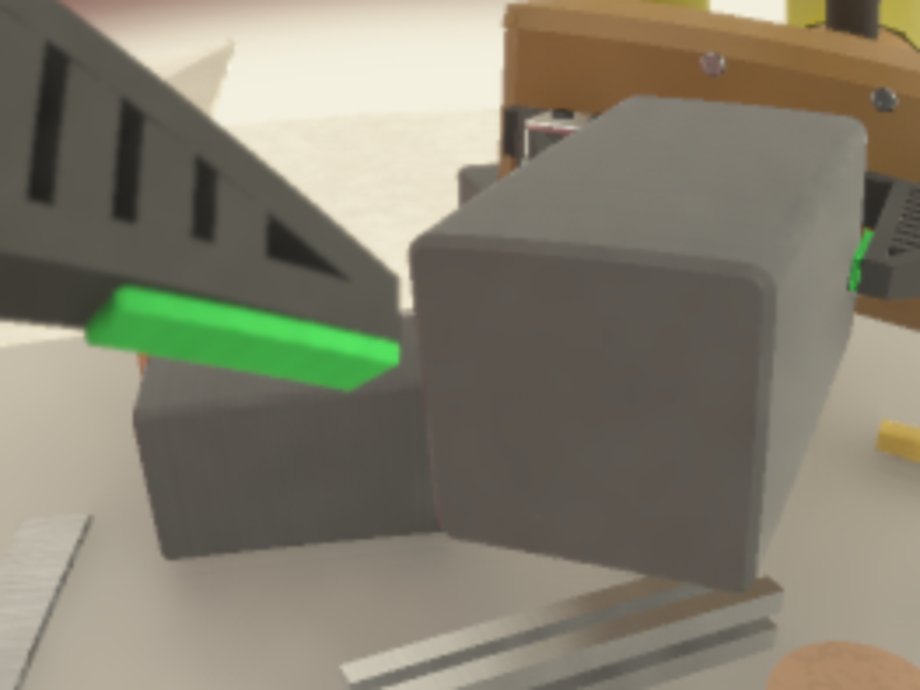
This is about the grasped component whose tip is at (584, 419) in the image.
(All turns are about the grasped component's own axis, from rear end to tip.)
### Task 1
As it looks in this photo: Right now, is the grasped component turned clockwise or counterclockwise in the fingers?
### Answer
counterclockwise
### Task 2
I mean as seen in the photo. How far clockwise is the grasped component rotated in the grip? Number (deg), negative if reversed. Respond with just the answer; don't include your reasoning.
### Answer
-6
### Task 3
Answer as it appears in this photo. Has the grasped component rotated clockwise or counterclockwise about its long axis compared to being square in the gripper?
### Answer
counterclockwise
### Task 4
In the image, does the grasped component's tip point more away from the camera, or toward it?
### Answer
toward
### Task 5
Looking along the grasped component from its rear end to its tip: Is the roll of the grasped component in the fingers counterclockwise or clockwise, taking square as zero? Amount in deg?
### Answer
clockwise, 6°
